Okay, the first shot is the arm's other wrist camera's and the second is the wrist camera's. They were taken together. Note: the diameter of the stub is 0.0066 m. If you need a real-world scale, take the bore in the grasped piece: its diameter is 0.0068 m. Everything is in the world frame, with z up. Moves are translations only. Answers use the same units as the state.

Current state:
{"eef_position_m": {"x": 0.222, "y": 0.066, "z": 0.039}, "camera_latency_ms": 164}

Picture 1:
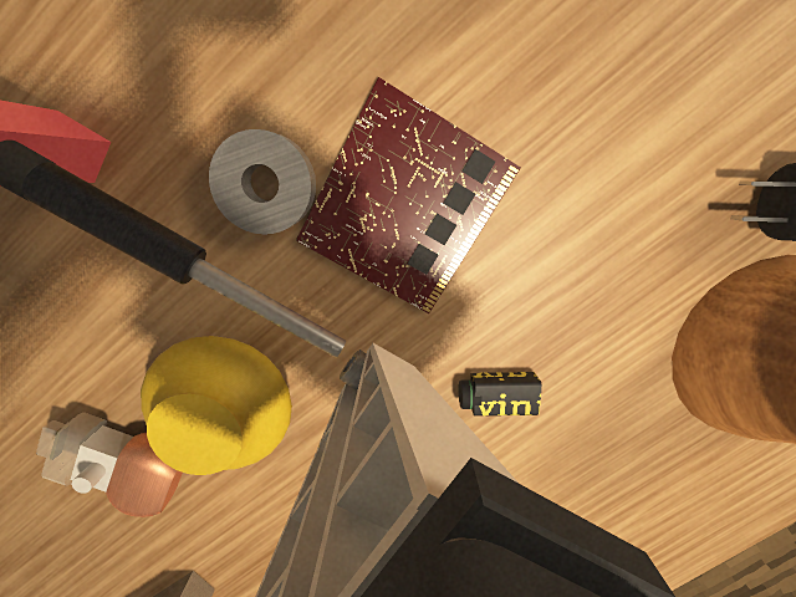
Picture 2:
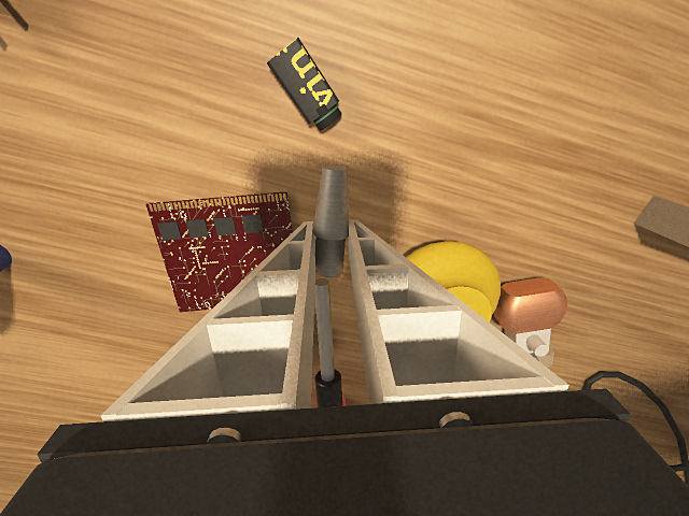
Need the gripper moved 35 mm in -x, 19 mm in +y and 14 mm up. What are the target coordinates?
{"x": 0.187, "y": 0.085, "z": 0.053}
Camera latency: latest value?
164 ms
